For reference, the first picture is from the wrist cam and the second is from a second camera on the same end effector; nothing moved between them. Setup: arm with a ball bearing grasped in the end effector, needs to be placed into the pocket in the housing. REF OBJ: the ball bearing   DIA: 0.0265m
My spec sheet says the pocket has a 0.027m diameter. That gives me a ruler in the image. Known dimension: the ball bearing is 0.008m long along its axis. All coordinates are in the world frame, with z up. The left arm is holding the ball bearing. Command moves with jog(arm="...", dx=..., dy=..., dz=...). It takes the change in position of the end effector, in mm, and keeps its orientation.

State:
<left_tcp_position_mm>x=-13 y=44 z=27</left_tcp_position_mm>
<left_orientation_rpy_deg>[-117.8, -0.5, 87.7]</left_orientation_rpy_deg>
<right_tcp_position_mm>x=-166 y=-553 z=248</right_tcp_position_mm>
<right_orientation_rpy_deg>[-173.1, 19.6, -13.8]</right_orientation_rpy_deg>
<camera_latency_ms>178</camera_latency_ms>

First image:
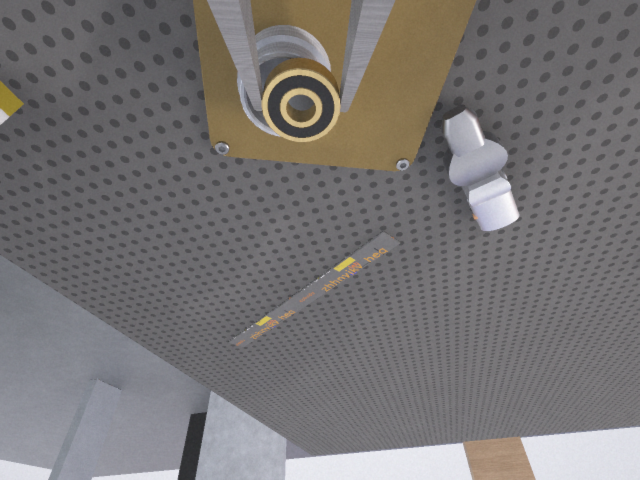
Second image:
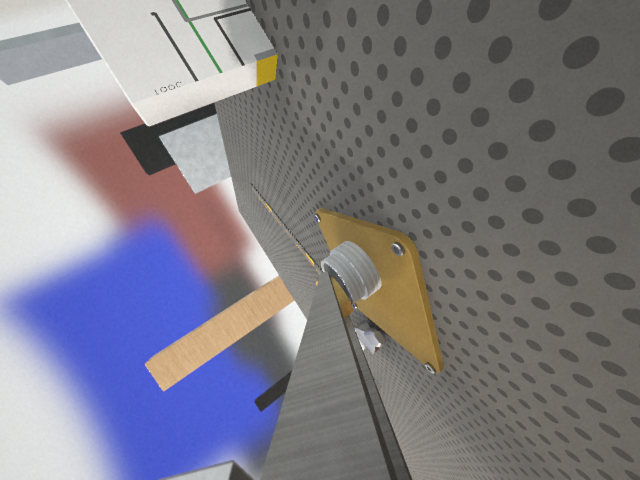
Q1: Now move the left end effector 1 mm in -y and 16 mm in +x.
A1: jog(arm="left", dx=16, dy=-1, dz=0)

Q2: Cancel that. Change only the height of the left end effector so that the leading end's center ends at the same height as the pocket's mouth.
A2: jog(arm="left", dx=0, dy=0, dz=-1)

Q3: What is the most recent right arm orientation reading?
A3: [-173.1, 19.6, -13.8]
